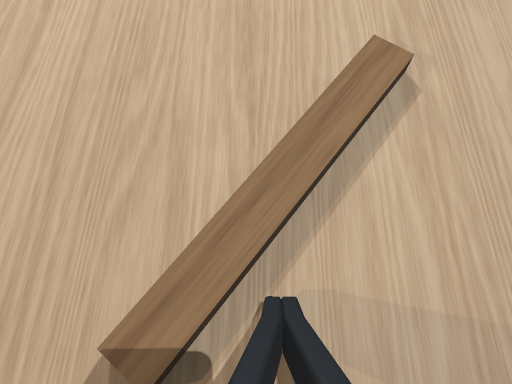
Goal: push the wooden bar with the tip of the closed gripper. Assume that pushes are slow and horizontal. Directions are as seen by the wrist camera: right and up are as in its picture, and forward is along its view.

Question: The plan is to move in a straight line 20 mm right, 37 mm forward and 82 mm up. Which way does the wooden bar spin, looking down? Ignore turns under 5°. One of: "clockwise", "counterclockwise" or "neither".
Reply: neither

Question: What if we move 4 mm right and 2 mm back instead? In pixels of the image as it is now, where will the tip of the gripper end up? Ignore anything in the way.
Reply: (288, 317)
